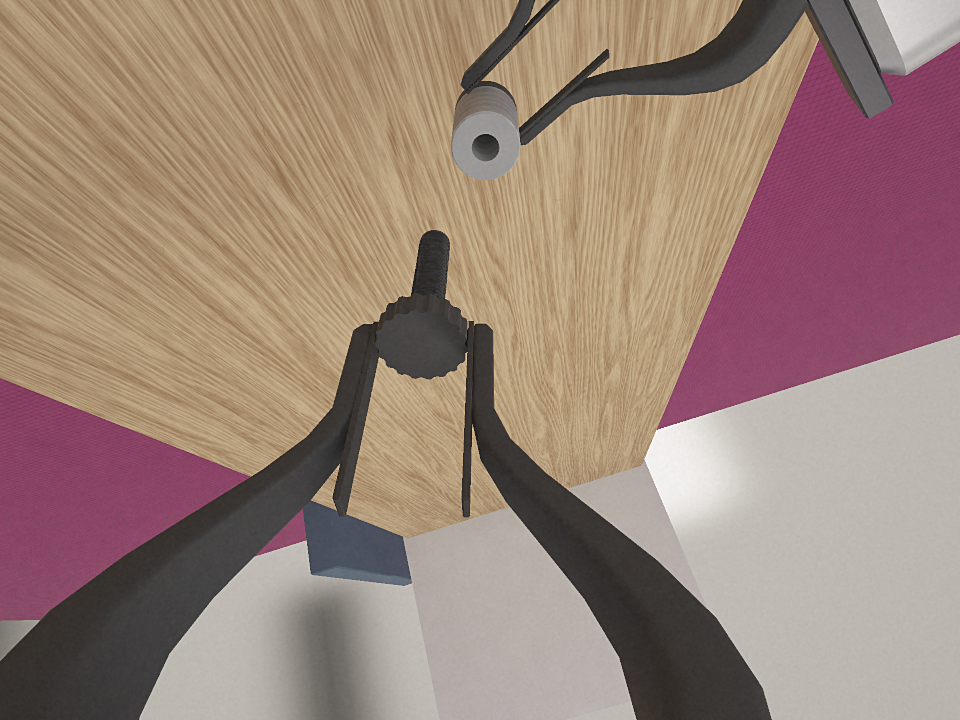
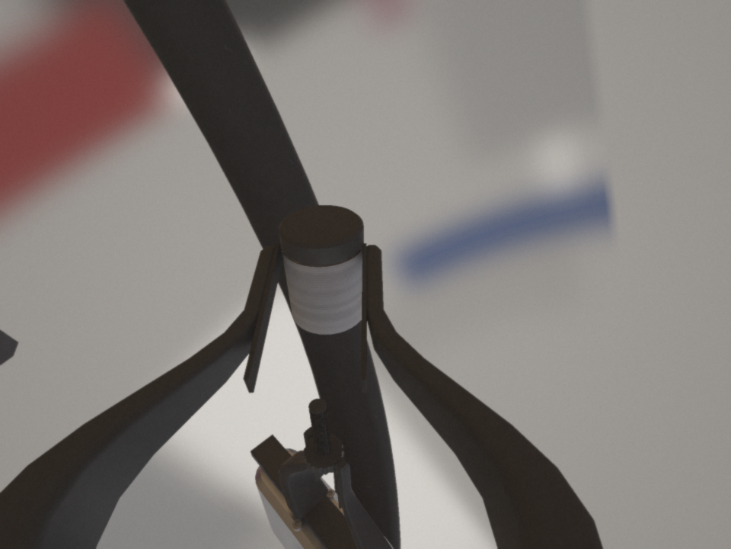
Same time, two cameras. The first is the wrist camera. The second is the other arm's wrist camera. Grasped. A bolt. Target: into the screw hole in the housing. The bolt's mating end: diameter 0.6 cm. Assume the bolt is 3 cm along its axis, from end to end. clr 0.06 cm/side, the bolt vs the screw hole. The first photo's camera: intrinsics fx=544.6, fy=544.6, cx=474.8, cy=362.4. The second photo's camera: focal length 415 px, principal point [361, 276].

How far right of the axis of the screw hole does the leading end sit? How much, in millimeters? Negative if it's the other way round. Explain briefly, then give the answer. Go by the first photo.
Leading end at [435, 242], screw hole at [485, 147]
Gap along the axis ≈ 46.5 mm
Pushed straight in, it lands at [447, 144]
Its miss has a component of 37.8 px left
Scale that way ≈ 3.92 px/mm
Offset = 37.8 / 3.92 = 9.6 mm
Answer: -9.6
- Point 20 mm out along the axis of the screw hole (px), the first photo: [485, 183]
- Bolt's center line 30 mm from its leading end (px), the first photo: [421, 347]
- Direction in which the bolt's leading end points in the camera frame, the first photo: [0.02, -0.70, 0.72]
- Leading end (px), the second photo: [317, 405]
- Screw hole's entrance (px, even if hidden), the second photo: [328, 309]
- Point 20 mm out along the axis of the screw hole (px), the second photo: [333, 364]
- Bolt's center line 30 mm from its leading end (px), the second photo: [324, 455]
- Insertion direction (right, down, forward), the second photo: [-0.02, -0.80, -0.60]
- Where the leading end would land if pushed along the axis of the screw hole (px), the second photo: [301, 293]
